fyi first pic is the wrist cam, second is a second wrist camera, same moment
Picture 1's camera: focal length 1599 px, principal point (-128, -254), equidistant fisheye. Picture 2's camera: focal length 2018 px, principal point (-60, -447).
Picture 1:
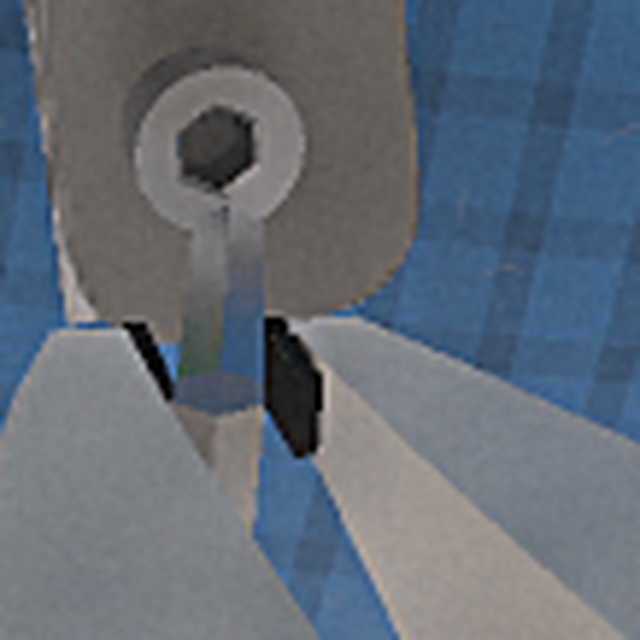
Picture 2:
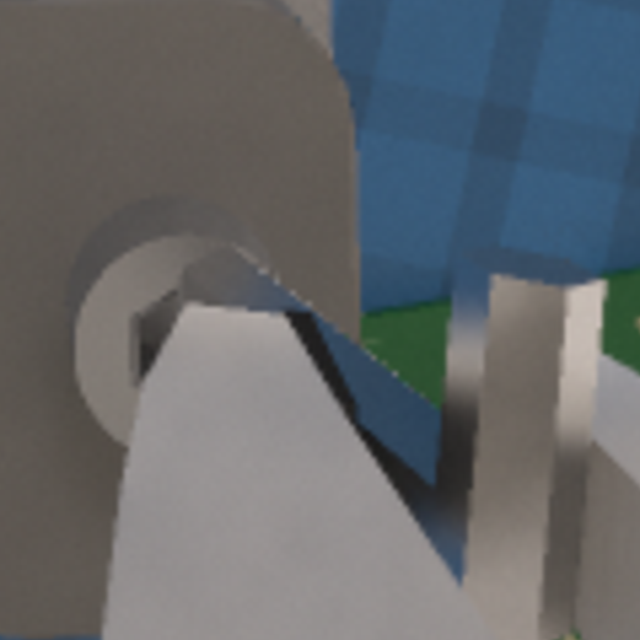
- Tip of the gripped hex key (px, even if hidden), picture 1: (227, 238)
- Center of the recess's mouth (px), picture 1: (220, 151)
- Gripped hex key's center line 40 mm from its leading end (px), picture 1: (215, 437)
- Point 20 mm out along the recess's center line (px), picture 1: (270, 213)
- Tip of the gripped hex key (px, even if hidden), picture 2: (219, 295)
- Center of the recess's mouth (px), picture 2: (188, 349)
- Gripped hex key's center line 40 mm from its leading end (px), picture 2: (505, 541)
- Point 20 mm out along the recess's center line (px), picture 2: (225, 465)
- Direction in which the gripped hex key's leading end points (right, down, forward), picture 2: [-0.23, 0.04, 0.97]
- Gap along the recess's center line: 7.2 mm
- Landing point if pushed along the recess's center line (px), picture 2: (206, 262)
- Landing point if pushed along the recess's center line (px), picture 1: (211, 215)
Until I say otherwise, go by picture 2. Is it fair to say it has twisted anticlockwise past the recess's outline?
No
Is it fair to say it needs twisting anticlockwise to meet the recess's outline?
Yes
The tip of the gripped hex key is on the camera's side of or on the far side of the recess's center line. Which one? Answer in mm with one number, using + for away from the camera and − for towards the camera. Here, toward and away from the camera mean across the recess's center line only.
-5.6
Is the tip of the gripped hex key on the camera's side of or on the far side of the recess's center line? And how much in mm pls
Camera's side, 5.6 mm
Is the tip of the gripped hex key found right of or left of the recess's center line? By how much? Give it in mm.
Right, 3.5 mm
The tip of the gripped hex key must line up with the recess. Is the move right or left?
Left
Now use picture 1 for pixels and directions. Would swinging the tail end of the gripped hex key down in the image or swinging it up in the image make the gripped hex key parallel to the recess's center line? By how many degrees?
Up, 3°
